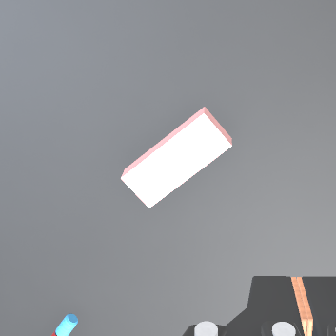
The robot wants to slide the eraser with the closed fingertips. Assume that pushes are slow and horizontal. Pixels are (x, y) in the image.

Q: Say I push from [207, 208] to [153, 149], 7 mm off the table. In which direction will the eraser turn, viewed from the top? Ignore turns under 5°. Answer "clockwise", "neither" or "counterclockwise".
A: clockwise
